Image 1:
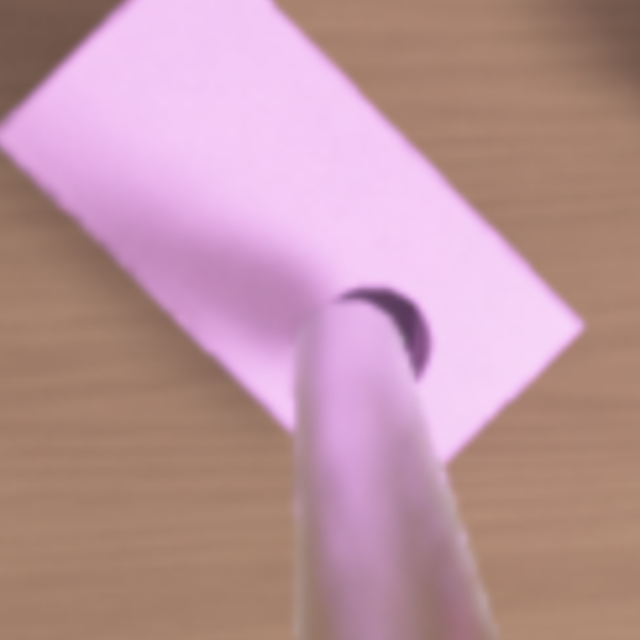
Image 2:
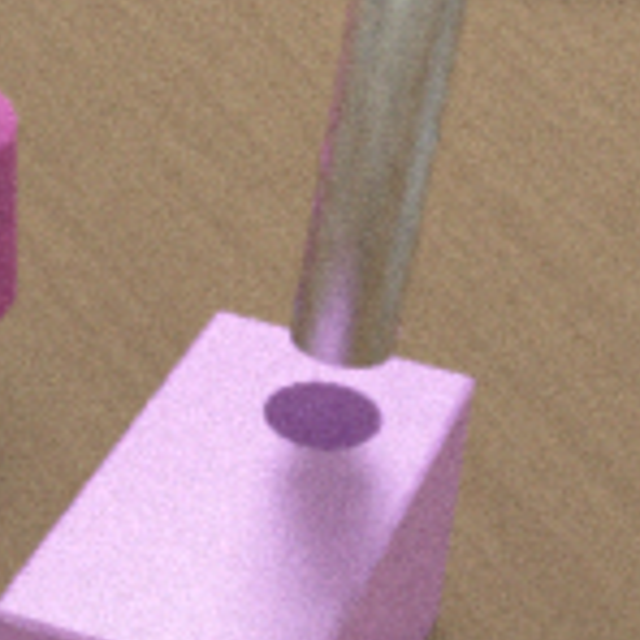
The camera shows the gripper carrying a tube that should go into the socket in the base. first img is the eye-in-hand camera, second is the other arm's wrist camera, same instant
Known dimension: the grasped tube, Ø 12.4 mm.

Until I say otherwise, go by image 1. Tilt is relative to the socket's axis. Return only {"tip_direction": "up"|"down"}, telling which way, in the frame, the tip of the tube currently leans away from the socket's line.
{"tip_direction": "up"}
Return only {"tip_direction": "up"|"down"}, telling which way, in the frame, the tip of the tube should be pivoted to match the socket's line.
{"tip_direction": "down"}
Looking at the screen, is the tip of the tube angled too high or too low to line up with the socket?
Too high
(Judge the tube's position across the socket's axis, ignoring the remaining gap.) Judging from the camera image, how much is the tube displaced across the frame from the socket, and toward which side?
3.4 mm toward the left
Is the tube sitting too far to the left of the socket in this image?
Yes
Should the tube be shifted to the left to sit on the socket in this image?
No
